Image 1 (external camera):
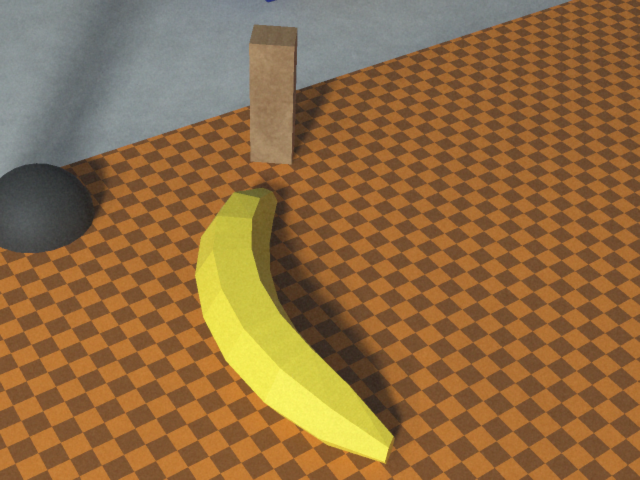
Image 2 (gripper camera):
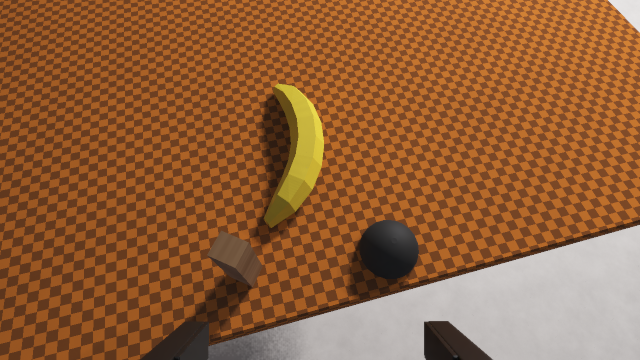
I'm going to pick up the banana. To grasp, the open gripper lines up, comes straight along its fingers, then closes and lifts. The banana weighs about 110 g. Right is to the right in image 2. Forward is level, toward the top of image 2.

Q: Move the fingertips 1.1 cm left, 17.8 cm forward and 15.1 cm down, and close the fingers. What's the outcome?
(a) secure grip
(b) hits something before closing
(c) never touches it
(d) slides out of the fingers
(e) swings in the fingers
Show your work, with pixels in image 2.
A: Open fingertips: (263, 157) and (349, 157)
Their height above the table: 1.5 cm
Way in: clear.
The fingers overlap it by 2.0 cm from their tips.
Width at the pads: 3.5 cm
Once gripped, the pads press on it about 15° from head-on.
Weight: about 110 g
Center of mass: (299, 144)
The pads can hold that.
Answer: a
